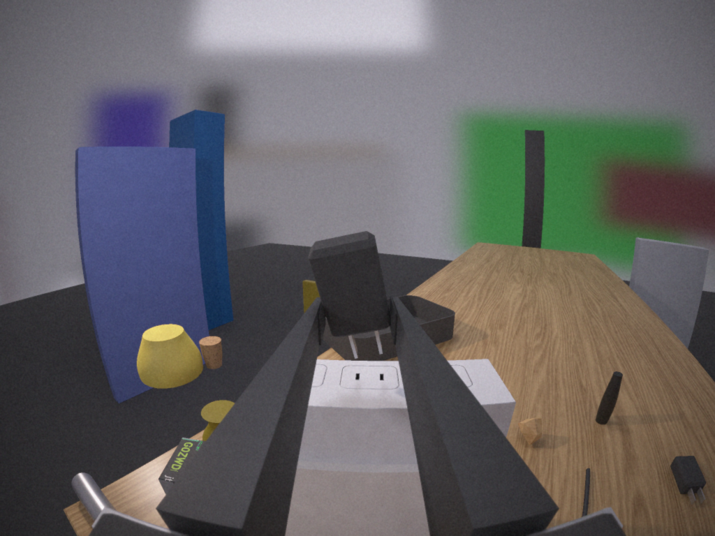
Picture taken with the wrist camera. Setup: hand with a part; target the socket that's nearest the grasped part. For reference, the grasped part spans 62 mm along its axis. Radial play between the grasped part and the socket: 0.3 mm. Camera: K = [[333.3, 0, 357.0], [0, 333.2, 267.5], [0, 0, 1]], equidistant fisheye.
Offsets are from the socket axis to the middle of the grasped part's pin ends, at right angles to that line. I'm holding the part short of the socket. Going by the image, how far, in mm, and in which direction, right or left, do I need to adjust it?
1 mm, right
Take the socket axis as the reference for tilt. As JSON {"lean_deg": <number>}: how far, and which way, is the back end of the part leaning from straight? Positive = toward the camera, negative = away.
{"lean_deg": 14}
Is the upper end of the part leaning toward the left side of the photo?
Yes
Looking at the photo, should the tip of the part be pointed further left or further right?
It should be pointed further left.
